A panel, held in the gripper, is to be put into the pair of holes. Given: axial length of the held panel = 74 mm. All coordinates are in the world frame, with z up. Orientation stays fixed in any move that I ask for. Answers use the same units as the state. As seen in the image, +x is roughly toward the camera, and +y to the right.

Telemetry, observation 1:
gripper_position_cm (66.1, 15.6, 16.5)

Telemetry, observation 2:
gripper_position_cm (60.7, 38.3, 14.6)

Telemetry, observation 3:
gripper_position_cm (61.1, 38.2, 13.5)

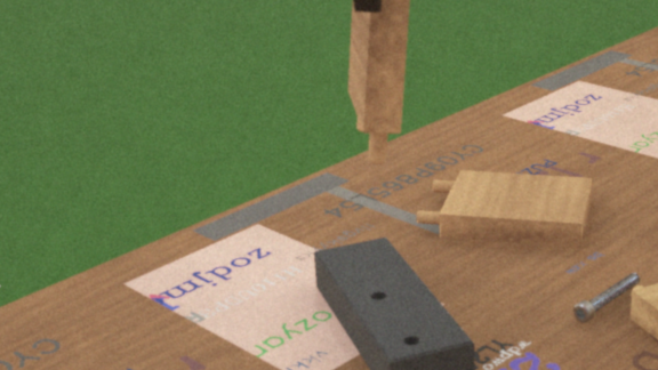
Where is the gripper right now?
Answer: (61.1, 38.2, 13.5)

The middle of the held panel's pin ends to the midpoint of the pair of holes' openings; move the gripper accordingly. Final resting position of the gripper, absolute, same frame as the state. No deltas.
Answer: (61.0, 38.7, 6.7)

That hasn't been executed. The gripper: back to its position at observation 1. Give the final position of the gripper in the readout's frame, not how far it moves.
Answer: (66.1, 15.6, 16.5)

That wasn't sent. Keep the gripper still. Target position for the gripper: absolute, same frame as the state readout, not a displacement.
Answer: (61.1, 38.2, 13.5)
